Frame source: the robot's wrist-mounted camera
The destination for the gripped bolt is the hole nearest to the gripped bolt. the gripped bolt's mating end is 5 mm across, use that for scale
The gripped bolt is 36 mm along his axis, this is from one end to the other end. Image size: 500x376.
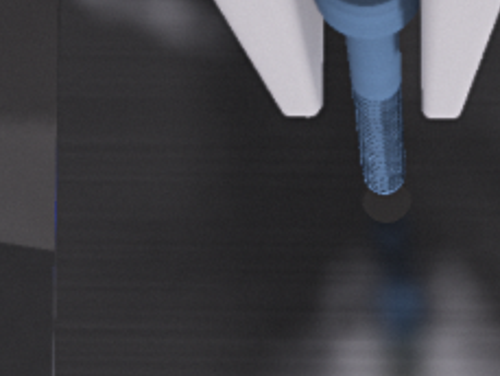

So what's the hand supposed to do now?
It's lined up and straight, so push it straight in.
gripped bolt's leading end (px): [384, 174]
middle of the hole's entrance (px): [386, 197]
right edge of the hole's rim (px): [411, 195]
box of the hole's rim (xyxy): [361, 173, 411, 222]
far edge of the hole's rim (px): [384, 173]
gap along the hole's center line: 6.5 mm
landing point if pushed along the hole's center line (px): [386, 199]
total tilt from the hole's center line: 0 degrees
